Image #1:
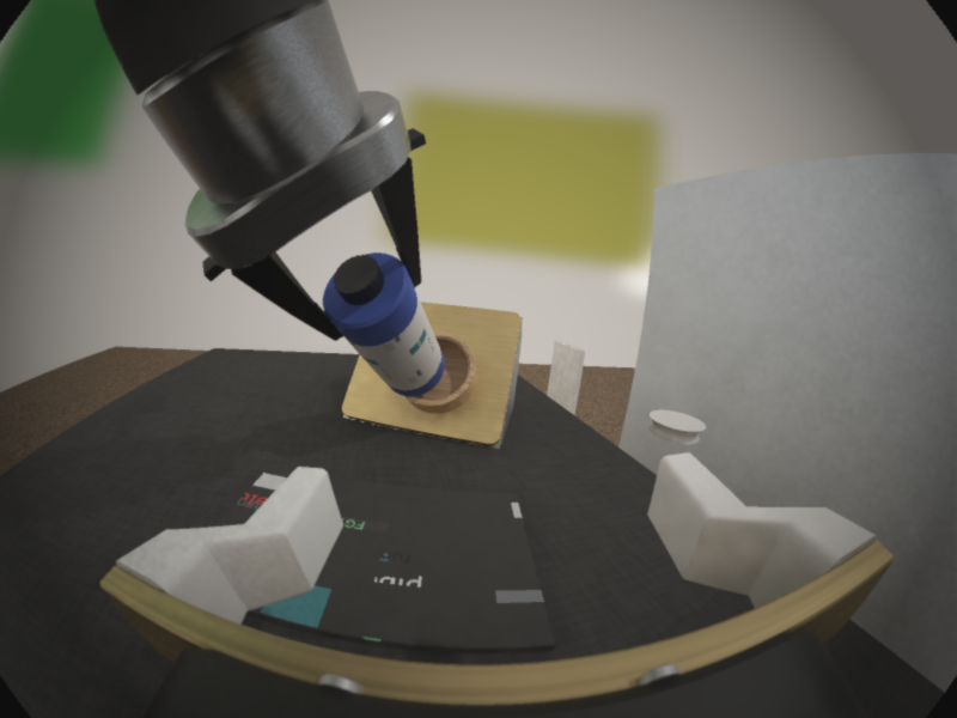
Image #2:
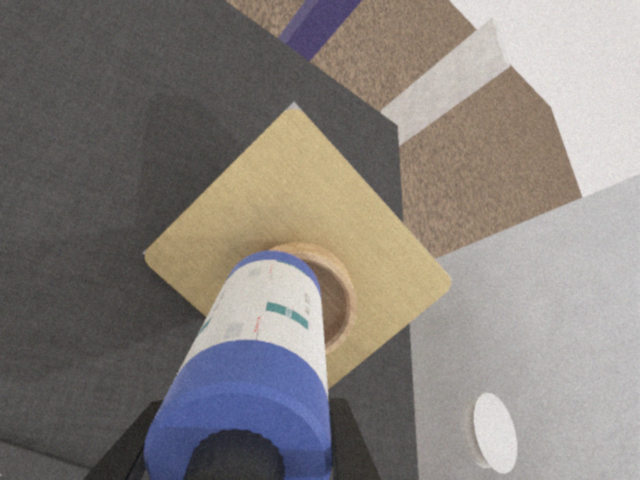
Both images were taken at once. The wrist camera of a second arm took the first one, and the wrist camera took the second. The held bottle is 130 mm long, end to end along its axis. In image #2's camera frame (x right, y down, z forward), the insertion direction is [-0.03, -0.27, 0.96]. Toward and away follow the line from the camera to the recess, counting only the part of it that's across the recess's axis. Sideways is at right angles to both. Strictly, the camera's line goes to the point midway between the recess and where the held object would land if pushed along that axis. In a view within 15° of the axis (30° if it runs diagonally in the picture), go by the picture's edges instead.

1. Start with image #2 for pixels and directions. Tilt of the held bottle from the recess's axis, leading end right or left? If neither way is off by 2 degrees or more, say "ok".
ok
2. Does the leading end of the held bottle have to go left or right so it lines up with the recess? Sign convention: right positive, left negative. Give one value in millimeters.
+14.8
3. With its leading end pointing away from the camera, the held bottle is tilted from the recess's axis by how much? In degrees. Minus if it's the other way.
-1
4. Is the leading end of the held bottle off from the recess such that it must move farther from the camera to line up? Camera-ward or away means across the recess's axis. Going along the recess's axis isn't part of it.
Yes
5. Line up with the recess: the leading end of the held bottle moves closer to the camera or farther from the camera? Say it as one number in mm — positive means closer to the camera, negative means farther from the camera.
-8.4
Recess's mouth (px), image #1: [433, 367]
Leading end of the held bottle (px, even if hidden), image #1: [414, 367]
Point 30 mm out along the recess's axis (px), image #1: [425, 350]
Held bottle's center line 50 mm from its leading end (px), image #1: [396, 340]
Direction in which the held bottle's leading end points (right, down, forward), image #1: [0.10, 0.41, 0.91]
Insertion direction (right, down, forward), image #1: [0.10, 0.44, 0.89]
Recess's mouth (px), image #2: [297, 309]
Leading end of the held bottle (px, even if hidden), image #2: [272, 294]
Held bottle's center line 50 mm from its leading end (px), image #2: [263, 340]
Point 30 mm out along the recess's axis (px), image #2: [297, 334]
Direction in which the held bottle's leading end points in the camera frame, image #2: [-0.01, -0.29, 0.96]
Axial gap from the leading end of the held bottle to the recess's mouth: 0.9 mm
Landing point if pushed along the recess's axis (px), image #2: [273, 293]
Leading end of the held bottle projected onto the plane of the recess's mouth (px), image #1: [414, 367]
